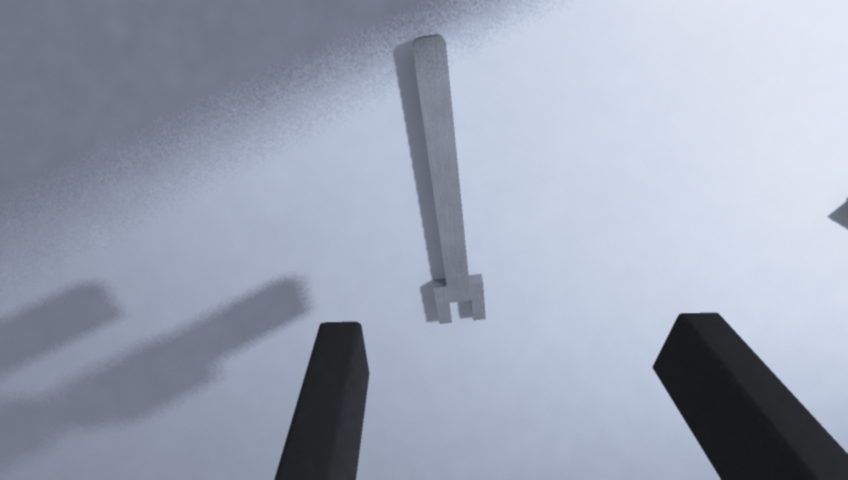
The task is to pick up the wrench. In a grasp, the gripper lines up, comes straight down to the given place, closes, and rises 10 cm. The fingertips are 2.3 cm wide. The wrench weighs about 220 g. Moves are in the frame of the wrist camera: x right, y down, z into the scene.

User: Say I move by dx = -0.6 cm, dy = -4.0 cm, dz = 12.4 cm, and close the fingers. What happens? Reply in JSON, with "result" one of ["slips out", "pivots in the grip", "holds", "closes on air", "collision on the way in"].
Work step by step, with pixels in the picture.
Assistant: Open fingertips: [387, 223] and [522, 219]
Their height above the table: 0.2 cm
Way in: clear.
The fingers overlap it by 0.7 cm from their tips.
Width at the pads: 1.6 cm
Once gripped, the pads press on it head-on.
Weight: about 220 g
Center of mass: [450, 221], 0.2 cm horizontally from the middle of where it's gripped
The pads can hold that.
Answer: {"result": "holds"}
